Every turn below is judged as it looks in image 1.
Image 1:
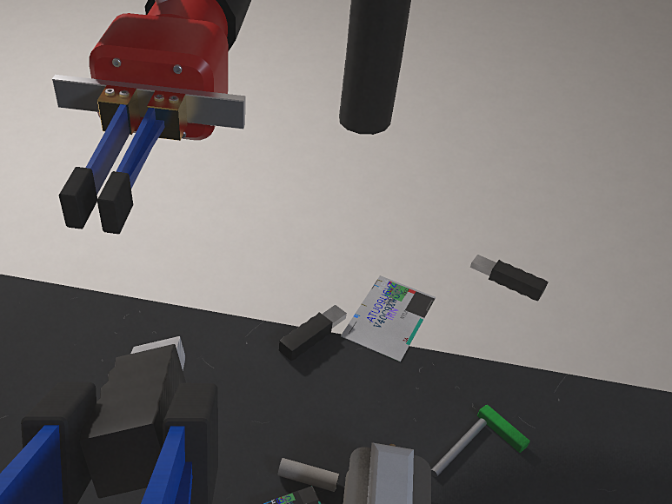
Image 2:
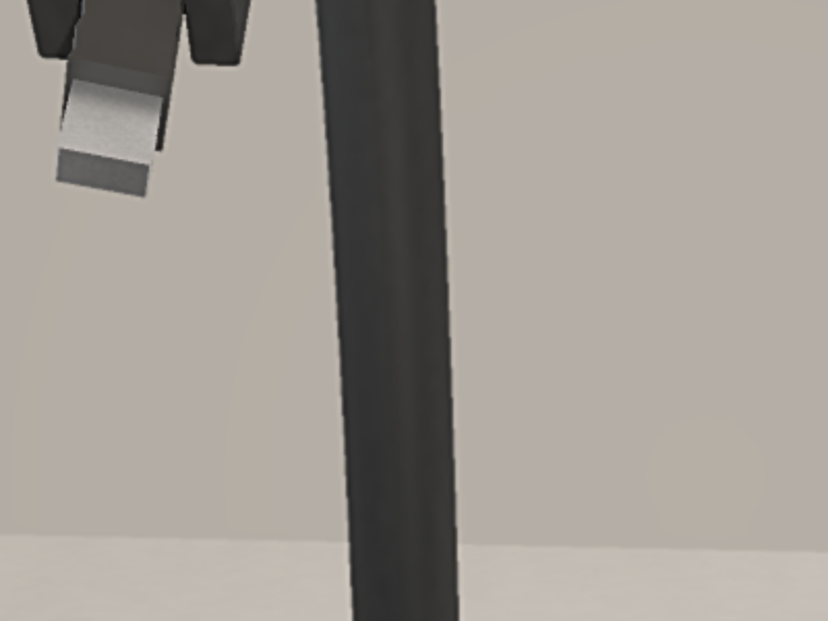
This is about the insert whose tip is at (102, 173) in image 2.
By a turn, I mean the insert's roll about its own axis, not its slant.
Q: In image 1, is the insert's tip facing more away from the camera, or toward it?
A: away
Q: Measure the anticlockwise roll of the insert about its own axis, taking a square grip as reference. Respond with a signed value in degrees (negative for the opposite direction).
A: 13
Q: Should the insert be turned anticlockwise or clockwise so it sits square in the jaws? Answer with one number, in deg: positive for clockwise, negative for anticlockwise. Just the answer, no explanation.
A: 13
